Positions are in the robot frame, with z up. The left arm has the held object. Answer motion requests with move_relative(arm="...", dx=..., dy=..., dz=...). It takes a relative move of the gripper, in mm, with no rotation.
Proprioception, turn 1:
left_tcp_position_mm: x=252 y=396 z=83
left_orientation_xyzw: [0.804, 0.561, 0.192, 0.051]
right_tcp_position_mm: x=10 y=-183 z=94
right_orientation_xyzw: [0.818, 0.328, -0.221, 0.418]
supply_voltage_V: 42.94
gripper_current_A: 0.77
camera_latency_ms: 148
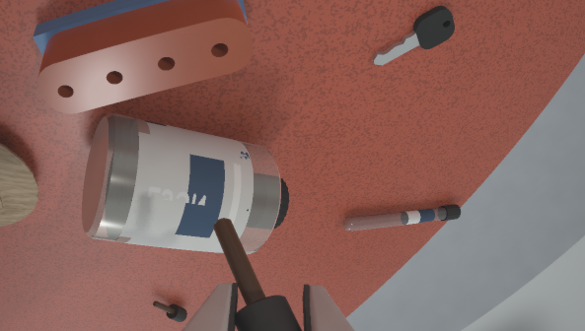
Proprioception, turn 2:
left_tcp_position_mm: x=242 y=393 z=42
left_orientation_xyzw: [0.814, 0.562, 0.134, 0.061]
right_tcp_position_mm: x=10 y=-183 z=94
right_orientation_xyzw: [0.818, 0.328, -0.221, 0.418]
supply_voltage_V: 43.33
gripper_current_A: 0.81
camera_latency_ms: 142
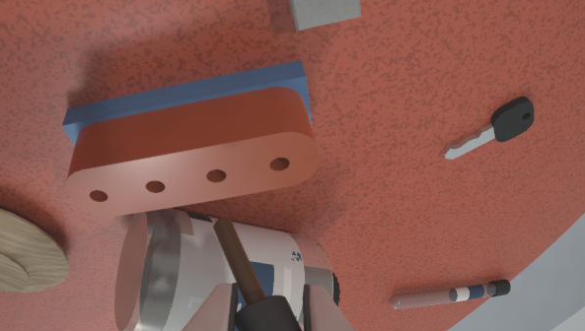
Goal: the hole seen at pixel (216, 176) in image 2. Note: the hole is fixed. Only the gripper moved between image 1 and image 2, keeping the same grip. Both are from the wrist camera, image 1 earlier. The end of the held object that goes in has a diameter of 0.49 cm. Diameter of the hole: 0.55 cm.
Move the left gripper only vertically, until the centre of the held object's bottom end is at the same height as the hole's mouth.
move_relative(arm="left", dx=0, dy=0, dz=-15)
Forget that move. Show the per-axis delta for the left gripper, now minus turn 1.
x=-10 y=-3 z=-41
